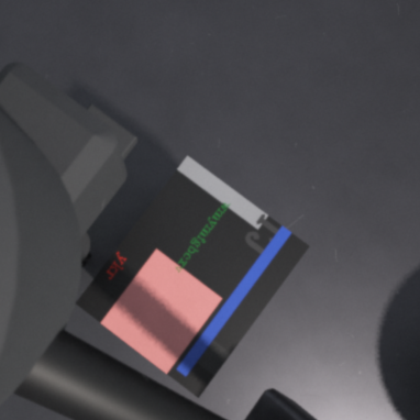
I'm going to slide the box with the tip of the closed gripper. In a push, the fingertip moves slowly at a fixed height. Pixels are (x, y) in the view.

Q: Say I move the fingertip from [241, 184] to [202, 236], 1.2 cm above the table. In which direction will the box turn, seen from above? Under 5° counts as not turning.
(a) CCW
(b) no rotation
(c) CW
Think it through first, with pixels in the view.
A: In the view, it goes mostly down.
The center of mass is at [184, 271]. Projected to the push's height, it's at [180, 270].
The push's line passes through the center of mass.
Pushing down, through the center of mass, slides it with almost no turn.
Answer: b
